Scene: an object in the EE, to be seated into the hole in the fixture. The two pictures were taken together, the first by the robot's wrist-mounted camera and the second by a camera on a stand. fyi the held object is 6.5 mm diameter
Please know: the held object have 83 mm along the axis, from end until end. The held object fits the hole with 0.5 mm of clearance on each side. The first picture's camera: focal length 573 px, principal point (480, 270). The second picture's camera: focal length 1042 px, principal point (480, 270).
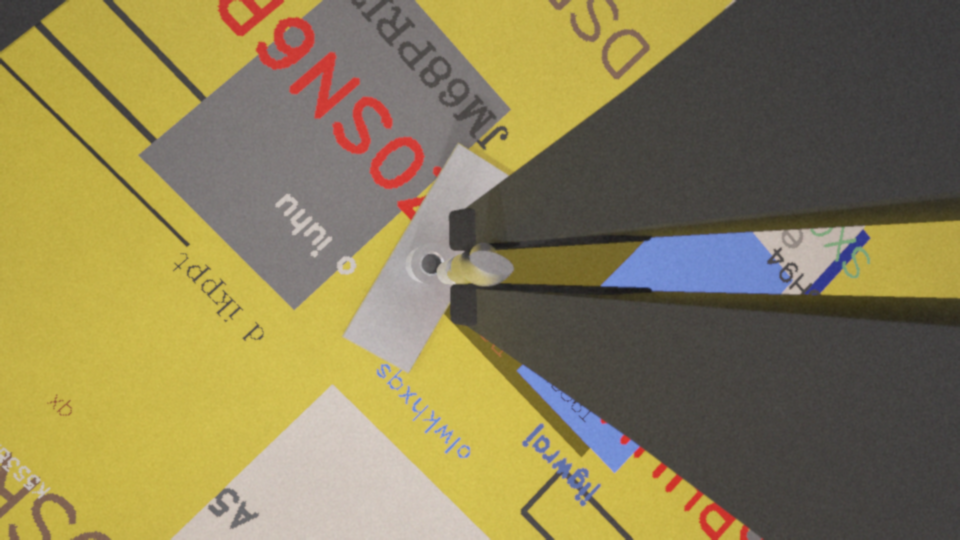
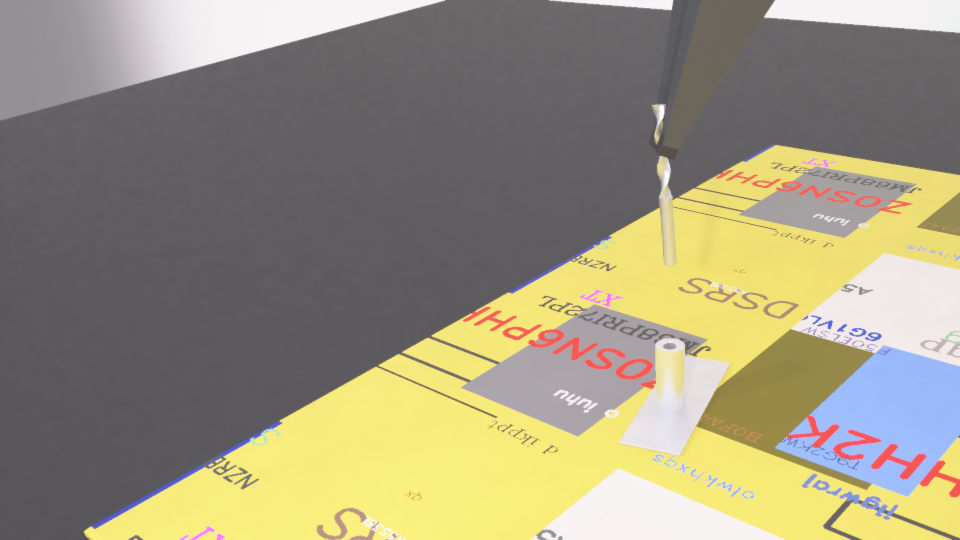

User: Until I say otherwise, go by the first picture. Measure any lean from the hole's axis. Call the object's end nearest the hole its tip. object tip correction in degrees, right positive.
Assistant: -3
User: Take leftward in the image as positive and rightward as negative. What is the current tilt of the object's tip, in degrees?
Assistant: -3°
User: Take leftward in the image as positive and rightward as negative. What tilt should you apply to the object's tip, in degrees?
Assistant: 3°
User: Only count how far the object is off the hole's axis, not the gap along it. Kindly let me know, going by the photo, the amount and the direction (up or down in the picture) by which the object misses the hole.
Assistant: Down, 2.9 mm
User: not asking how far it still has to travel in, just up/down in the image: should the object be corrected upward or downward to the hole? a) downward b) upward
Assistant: b
